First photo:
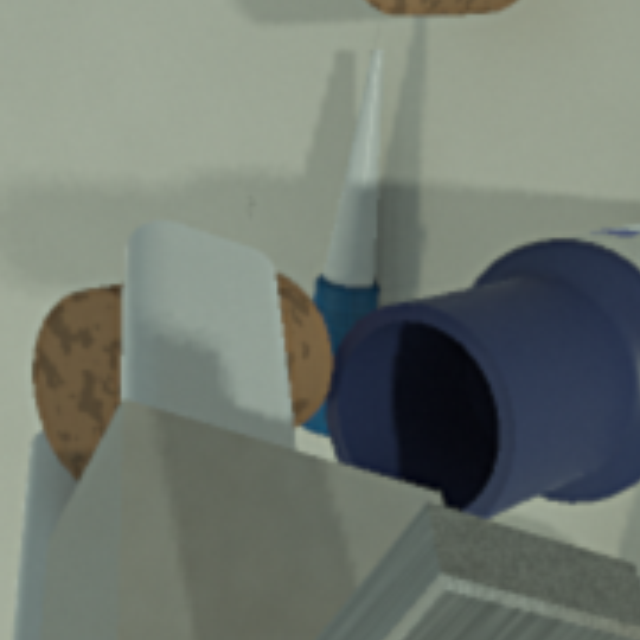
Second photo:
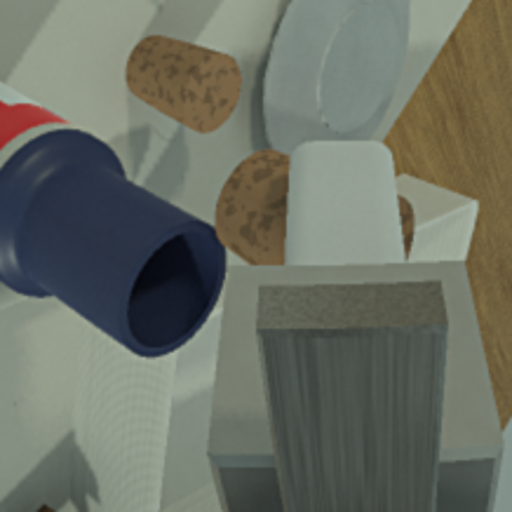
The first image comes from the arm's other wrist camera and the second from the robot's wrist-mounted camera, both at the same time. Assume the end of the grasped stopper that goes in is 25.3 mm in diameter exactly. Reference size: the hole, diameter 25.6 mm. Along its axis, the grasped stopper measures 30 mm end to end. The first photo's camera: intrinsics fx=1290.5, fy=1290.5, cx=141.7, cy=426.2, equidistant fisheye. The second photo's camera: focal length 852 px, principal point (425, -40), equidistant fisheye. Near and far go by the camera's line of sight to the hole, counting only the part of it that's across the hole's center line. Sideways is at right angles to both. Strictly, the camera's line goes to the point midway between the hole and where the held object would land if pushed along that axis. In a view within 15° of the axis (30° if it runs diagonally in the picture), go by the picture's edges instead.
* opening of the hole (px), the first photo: (415, 421)
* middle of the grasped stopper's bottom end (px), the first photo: (266, 350)
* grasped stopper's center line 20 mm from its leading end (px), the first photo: (163, 381)
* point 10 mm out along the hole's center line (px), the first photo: (366, 437)
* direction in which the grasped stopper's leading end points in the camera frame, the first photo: [0.71, -0.23, 0.66]
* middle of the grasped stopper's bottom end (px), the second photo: (254, 200)
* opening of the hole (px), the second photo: (175, 290)
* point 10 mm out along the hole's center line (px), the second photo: (213, 313)
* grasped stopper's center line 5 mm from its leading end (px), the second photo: (272, 210)
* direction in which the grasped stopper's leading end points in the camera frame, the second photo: [-0.83, -0.23, 0.51]
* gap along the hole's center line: 1.8 mm
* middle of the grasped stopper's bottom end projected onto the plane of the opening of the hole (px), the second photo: (247, 197)
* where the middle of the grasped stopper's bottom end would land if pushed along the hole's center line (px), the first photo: (275, 348)
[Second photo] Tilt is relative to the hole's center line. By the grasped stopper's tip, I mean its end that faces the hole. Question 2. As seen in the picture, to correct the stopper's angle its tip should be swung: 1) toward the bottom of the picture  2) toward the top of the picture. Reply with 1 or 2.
1
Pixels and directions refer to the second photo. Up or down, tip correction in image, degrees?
Down 2°
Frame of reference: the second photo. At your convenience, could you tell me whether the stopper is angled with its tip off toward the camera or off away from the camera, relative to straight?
Away
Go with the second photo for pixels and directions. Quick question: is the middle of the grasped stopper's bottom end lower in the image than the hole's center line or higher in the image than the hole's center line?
higher
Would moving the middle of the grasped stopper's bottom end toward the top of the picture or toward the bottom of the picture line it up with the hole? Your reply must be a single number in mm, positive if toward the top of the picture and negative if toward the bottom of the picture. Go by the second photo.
-23.8
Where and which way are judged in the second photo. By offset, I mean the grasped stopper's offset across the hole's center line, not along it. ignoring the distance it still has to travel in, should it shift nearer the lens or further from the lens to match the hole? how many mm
nearer the lens, 7.1 mm
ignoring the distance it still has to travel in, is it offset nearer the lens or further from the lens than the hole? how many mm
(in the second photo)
further from the lens, 7.1 mm
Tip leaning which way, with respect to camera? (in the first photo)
Away from the camera.
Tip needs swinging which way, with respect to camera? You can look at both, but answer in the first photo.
Toward the camera.
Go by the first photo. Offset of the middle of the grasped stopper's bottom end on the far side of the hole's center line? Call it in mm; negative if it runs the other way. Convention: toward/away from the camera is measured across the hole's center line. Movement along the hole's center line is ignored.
20.4
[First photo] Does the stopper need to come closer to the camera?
Yes.
